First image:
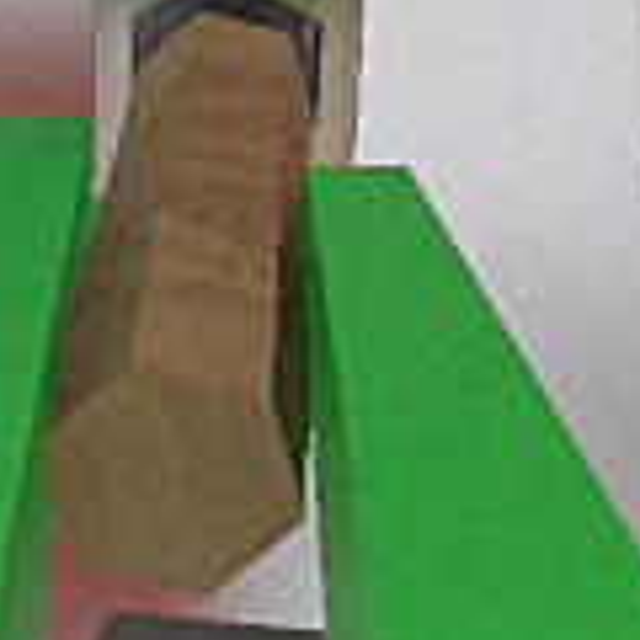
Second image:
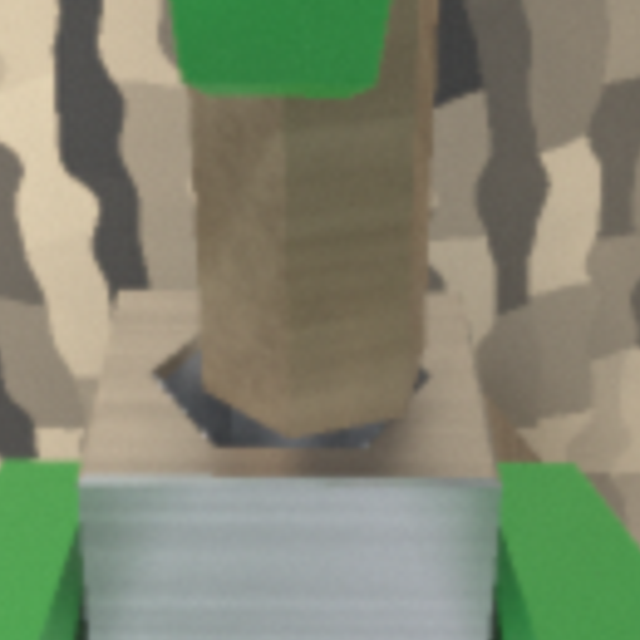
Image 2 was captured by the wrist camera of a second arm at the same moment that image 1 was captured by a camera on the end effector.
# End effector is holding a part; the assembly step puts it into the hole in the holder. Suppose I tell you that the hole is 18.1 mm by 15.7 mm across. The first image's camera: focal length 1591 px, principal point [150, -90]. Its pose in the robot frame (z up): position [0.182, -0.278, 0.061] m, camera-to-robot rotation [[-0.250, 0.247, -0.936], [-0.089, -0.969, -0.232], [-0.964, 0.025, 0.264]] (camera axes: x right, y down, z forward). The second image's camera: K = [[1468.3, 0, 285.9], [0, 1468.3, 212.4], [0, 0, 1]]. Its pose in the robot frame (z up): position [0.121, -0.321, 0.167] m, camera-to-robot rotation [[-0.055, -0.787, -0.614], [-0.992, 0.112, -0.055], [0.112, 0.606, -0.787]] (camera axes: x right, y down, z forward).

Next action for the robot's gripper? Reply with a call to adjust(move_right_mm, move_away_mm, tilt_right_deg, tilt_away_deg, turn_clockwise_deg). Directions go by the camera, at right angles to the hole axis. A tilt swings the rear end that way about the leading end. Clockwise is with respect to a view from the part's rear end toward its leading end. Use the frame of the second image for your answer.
adjust(-1.8, -0.1, 1, 2, 17)
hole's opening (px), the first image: [224, 72]
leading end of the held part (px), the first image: [224, 92]
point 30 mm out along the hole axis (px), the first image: [216, 242]
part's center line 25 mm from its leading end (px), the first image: [205, 226]
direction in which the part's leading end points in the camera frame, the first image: [0.10, -0.29, 0.95]
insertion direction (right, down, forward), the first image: [0.06, -0.31, 0.95]
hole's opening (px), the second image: [290, 374]
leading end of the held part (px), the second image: [316, 368]
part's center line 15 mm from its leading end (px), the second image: [315, 179]
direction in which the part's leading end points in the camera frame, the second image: [0.01, 0.87, 0.49]
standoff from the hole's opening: 0 mm
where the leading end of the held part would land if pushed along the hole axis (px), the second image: [316, 374]
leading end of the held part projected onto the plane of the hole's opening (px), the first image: [224, 90]
